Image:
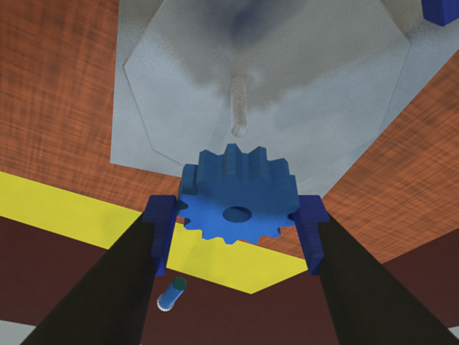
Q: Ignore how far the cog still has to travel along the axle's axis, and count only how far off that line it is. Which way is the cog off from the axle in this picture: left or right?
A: left

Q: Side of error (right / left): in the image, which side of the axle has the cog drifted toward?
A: Left

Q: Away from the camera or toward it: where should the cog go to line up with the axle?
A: Away from it
